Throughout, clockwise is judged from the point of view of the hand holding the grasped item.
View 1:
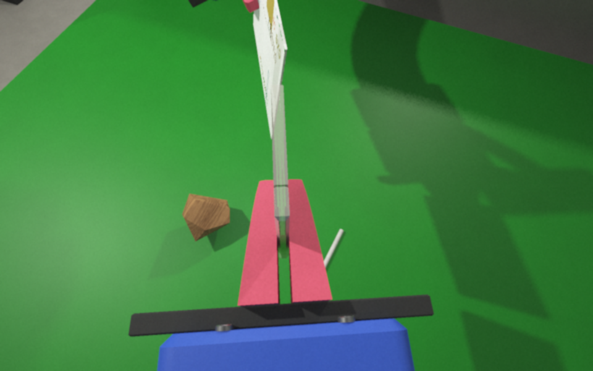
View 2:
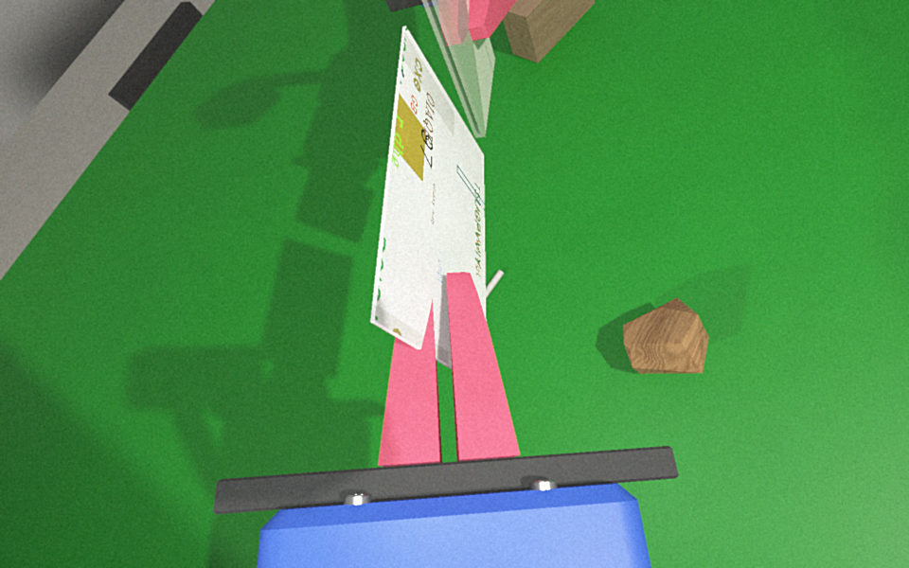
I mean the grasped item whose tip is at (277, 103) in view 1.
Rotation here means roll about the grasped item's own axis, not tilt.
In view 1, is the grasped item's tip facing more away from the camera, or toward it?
Toward
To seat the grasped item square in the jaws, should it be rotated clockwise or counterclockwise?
Clockwise
